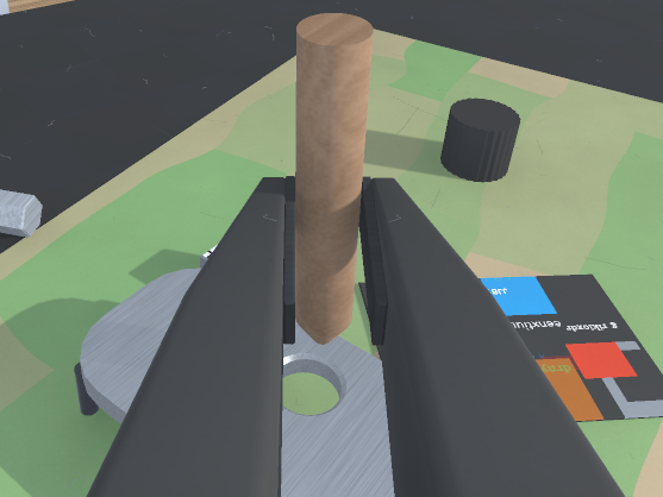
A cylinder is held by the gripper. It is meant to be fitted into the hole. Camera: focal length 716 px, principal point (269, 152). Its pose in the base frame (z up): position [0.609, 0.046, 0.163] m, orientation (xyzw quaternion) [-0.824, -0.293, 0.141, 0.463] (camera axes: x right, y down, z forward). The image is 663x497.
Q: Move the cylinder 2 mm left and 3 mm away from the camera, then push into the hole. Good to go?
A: No. That move goes the wrong way. Swing the cylinder's back end 2.8 degrees right and 3.3 degrees away from the camera, pivoting on its tip. Shift the cylinder 2 mm left and 3 mm towards the camera. Then slide it straight in.
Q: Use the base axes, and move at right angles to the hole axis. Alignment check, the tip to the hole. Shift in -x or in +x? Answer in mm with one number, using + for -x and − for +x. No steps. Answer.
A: +1
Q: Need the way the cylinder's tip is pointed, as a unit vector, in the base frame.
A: [0.01, 0.07, -1.00]
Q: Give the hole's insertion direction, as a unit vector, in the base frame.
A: [0.00, 0.00, -1.00]
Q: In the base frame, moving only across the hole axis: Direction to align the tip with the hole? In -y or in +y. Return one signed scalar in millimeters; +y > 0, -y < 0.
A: -3
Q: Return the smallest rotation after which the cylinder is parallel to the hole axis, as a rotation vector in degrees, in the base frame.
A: [-4, 1, 0]
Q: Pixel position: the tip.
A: (322, 337)
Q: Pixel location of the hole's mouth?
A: (307, 383)
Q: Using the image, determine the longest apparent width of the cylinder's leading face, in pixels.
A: 19 px
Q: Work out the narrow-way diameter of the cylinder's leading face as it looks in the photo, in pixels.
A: 14 px
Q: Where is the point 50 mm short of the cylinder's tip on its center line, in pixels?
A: (329, 167)
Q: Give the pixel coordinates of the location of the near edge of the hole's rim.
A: (304, 411)
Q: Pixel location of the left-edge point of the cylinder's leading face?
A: (313, 336)
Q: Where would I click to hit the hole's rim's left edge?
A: (273, 378)
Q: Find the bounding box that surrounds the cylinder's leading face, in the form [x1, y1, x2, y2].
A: [313, 330, 331, 344]
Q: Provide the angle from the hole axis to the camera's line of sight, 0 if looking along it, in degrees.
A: 40.3 degrees
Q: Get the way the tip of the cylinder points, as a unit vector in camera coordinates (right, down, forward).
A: [0.02, 0.82, 0.57]
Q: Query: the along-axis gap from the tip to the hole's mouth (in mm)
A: 14 mm
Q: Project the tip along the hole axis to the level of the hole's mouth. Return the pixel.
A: (317, 376)
